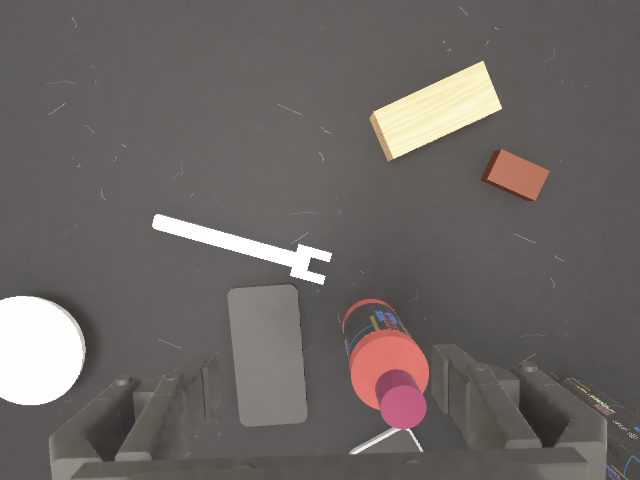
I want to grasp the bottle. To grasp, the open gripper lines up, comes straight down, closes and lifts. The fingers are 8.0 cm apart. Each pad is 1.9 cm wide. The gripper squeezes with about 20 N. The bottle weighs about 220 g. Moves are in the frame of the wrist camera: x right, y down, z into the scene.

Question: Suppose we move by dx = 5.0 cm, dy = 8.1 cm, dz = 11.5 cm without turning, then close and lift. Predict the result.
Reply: The fingers miss it, and close on air.

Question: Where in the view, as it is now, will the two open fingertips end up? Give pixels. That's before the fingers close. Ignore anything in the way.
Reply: (337, 437) and (456, 433)
